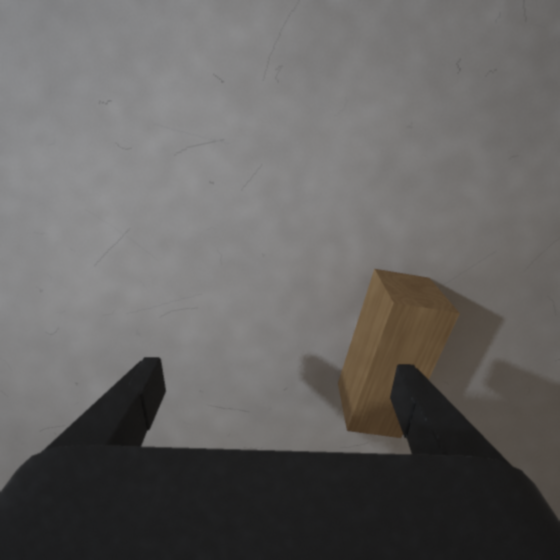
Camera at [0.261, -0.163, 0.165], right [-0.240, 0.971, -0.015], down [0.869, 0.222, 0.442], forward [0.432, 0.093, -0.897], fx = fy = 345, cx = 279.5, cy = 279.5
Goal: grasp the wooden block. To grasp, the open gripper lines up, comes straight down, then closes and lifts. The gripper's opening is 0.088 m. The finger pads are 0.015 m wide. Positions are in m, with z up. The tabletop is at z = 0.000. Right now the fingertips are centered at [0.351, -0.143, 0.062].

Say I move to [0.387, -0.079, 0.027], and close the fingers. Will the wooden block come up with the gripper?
Yes

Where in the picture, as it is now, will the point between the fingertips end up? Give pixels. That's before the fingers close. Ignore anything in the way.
[378, 405]

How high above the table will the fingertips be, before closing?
0.027 m
